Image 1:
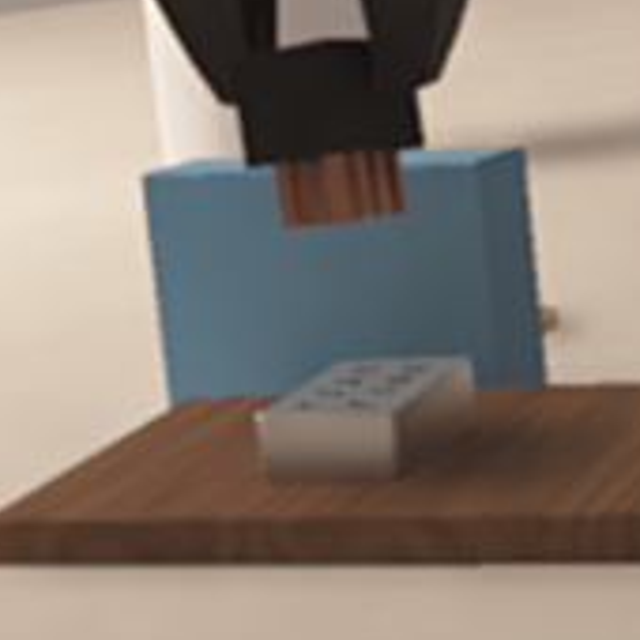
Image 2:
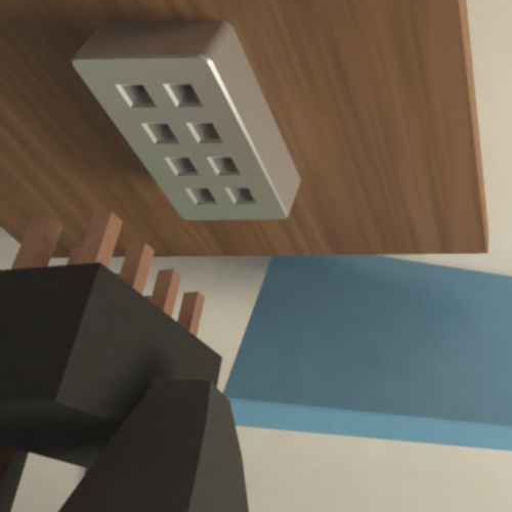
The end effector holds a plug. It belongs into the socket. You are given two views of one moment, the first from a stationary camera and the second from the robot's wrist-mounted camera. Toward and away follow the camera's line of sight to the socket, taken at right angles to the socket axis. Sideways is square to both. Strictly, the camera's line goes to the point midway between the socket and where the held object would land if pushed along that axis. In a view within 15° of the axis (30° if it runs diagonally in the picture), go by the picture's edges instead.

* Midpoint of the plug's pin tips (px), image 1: (347, 220)
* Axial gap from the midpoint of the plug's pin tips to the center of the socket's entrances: 26 mm
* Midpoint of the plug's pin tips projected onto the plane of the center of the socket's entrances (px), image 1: (365, 385)
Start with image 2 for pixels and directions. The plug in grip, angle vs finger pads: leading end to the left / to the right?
Left
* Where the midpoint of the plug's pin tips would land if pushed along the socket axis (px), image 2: (192, 150)
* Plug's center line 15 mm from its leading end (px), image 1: (333, 125)
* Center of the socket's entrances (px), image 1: (365, 385)
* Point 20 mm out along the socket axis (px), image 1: (351, 260)
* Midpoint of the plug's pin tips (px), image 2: (130, 262)
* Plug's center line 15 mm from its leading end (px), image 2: (102, 354)
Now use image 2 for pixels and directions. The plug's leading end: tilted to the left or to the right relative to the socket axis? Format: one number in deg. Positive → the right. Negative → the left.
-10
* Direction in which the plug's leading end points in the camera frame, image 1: [0.15, 0.99, 0.03]
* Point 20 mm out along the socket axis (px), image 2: (147, 232)
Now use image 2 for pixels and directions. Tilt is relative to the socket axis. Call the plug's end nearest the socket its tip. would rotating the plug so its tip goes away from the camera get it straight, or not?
yes
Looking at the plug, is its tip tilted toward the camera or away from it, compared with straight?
toward
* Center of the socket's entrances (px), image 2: (193, 150)
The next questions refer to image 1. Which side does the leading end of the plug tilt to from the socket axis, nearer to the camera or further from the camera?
Nearer
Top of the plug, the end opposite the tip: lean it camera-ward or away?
Camera-ward
